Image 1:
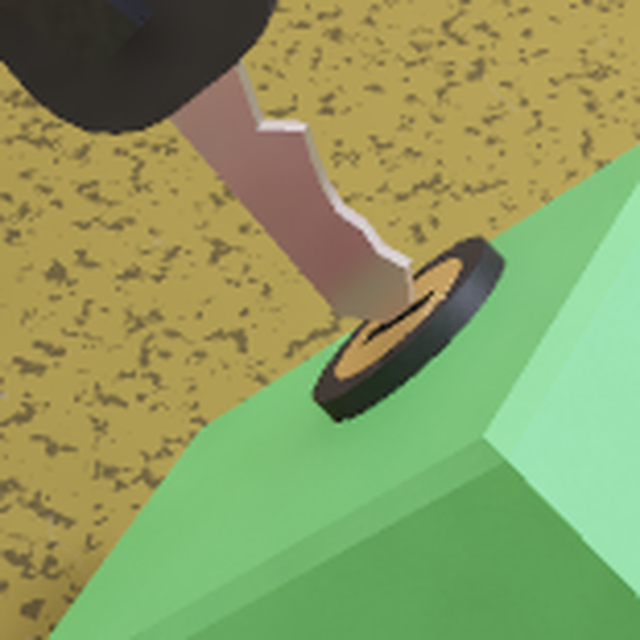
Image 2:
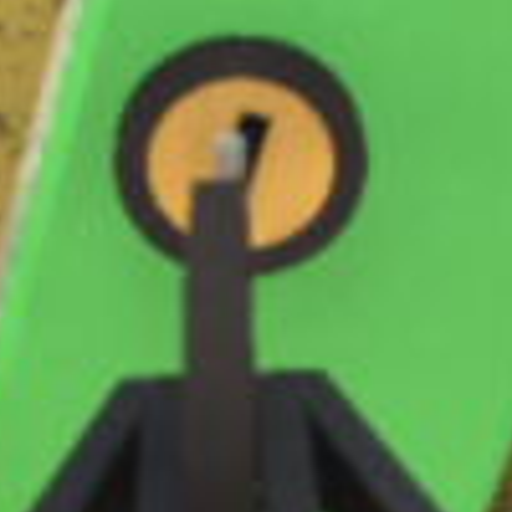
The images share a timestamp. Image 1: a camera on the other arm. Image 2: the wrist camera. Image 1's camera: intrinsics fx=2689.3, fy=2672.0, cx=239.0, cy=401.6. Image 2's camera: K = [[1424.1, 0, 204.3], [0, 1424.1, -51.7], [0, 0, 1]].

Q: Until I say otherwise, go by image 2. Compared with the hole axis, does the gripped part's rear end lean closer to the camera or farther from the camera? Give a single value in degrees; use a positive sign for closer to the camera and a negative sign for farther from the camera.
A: +3

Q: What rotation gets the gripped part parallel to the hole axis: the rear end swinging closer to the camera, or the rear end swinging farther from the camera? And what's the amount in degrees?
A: 3° farther

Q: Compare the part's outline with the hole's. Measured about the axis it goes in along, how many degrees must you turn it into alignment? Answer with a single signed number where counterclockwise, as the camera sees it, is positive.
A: -18 degrees

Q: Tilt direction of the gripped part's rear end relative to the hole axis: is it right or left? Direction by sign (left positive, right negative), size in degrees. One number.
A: +1
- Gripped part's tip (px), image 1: (401, 310)
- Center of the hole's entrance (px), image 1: (398, 318)
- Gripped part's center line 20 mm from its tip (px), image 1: (253, 137)
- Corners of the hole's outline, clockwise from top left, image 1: (371, 331), (438, 287), (426, 305), (358, 348)
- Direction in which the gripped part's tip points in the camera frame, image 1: [0.65, 0.74, 0.19]
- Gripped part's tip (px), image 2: (231, 162)
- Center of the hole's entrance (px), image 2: (240, 165)
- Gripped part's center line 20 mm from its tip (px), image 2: (229, 278)
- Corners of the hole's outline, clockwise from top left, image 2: (240, 109), (273, 117), (240, 219), (208, 212)
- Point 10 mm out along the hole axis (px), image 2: (244, 224)
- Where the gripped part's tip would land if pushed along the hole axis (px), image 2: (231, 160)
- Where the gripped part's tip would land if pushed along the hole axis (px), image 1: (403, 312)
